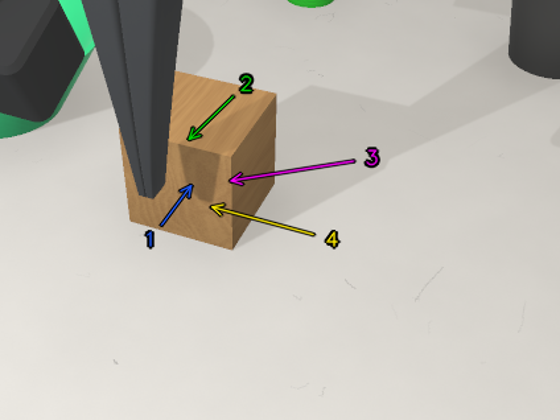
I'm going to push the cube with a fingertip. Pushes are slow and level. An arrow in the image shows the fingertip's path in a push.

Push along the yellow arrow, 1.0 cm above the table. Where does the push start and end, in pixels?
From (313, 234) to (212, 207)

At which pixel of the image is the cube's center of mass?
(202, 158)

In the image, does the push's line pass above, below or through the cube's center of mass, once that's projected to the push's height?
Below it

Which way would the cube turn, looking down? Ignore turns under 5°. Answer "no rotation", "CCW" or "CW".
CW
